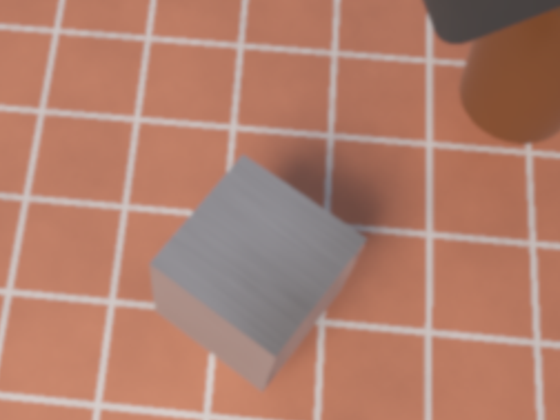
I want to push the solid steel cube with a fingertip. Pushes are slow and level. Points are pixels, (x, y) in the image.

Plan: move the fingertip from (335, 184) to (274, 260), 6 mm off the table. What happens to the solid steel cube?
It slides along with almost no turn.

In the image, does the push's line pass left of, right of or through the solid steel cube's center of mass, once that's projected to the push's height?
Through it

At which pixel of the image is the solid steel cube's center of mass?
(253, 277)
